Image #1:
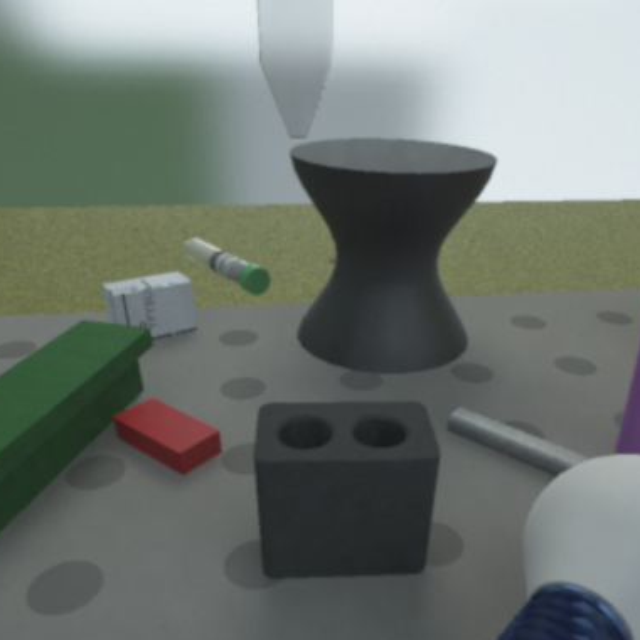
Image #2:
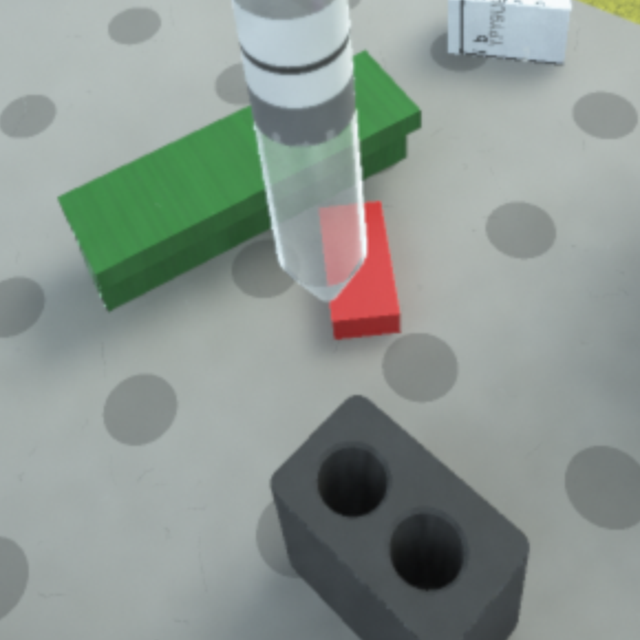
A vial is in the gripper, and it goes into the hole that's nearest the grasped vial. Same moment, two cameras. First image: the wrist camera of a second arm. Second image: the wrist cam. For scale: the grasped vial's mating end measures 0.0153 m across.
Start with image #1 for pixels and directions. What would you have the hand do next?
It's lined up and straight, so slide it straight in.
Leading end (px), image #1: (298, 137)
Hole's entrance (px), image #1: (304, 431)
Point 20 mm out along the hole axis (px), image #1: (303, 371)
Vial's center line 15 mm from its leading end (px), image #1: (296, 57)
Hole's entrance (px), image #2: (351, 479)
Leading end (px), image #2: (327, 292)
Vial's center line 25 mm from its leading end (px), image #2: (316, 208)
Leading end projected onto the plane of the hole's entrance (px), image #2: (351, 478)
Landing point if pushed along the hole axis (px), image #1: (303, 431)
